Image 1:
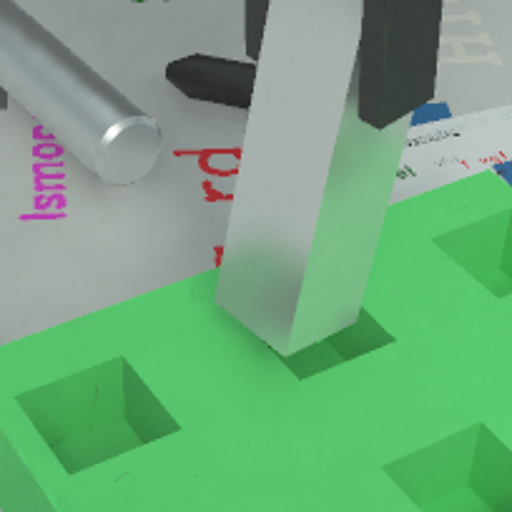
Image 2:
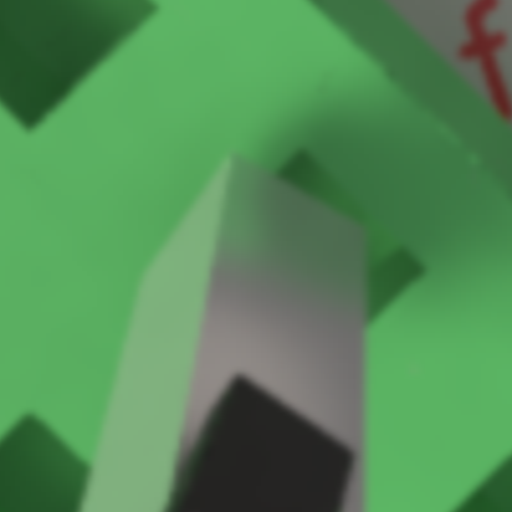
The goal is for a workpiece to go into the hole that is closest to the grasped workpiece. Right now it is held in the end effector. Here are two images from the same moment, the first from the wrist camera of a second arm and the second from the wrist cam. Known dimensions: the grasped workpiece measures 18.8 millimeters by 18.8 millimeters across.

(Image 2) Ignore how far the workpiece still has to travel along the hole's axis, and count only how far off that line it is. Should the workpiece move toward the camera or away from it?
away
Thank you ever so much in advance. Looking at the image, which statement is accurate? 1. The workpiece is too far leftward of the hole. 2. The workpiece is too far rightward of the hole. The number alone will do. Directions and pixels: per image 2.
1
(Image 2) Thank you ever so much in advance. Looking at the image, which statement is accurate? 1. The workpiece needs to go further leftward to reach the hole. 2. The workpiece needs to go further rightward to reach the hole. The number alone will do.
2
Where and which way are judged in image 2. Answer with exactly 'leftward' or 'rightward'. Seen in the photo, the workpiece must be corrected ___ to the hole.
rightward
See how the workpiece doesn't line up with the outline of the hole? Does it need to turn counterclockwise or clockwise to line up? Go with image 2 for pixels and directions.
clockwise
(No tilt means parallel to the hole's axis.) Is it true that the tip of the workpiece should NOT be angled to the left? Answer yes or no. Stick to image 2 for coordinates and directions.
yes
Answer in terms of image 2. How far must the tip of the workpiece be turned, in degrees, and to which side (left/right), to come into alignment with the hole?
6 degrees, right
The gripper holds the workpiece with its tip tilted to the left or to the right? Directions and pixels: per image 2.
The tip is tilted to the left.
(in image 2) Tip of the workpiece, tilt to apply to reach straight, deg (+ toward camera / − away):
-5°
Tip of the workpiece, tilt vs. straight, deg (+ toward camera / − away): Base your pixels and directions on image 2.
5°
